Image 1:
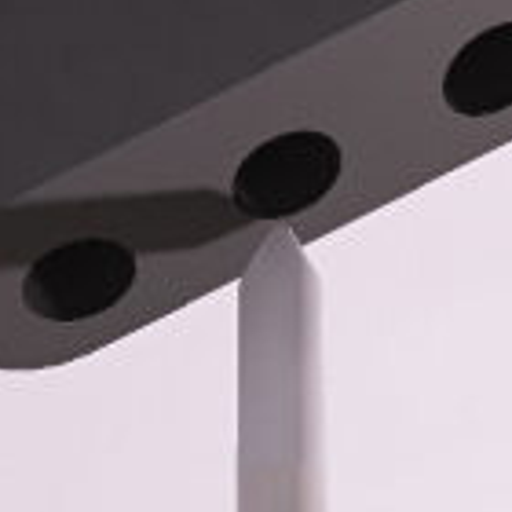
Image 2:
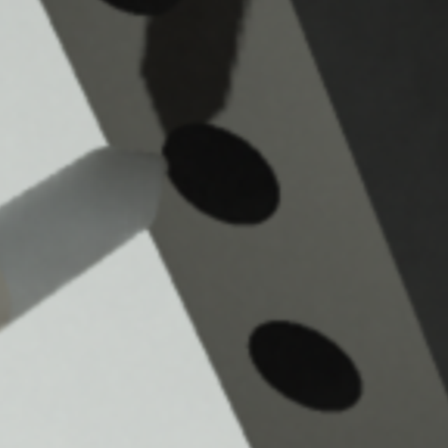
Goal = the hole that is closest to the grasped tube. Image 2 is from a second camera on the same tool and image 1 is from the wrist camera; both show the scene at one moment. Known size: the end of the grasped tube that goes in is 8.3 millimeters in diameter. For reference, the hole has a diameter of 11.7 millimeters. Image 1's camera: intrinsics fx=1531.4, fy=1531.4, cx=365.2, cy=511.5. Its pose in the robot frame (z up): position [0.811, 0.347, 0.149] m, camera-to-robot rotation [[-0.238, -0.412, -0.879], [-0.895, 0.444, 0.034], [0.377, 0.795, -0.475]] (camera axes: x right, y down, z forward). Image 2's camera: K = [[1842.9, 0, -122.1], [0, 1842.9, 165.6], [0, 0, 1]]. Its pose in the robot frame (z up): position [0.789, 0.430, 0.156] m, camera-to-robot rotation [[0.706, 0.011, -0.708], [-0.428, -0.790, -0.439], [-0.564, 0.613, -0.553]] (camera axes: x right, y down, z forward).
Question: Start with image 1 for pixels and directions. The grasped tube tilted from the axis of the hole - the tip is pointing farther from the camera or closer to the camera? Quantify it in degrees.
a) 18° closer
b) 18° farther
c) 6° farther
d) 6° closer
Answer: c

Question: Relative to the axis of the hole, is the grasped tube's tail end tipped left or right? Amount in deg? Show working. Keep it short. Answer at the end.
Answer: Tip at (280, 231)
30 mm back along its center line: (282, 483)
If it were straight, that would be at (396, 465)
The difference has a component of 108.2 px left
At about 11.08 px/mm, that's 108.2 / 11.08 = 9.8 mm
Its tail end leans asin(9.8 / 30) = 19° that way, so its tip points right
So: left, 19°

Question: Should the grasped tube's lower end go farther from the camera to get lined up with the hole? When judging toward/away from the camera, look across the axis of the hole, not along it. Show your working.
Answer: Image 1: tip at (280, 231), hole at (287, 176)
Image 2: tip at (157, 164), hole at (220, 175)
Let g be the gap along the axis, d the offset away from image 1's camera, and s the offset to the right in image 1
s ≈ -3.1 mm
In image 1 it looks 4.4 mm out along the axis: 0.76 g + 0.65 d + 0.01 s = 4.4
In image 2 it looks -5.0 mm across the axis (right is positive): -0.66 d + 0.75 s = -5.0
Solving: g = 2.4 mm, d = 4.1 mm
So: no

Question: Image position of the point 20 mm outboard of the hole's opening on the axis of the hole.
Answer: (363, 326)

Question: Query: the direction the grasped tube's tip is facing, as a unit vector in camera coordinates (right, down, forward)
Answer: [-0.04, -0.85, 0.53]

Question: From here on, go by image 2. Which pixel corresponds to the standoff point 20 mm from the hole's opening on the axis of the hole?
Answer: (108, 323)

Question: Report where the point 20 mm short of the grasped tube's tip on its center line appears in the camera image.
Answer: (37, 243)

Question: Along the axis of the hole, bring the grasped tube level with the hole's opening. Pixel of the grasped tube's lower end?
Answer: (170, 148)

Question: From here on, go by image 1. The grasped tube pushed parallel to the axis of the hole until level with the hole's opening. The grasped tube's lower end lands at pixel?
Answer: (271, 214)

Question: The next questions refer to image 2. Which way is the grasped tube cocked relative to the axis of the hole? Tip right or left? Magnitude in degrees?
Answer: right, 10°
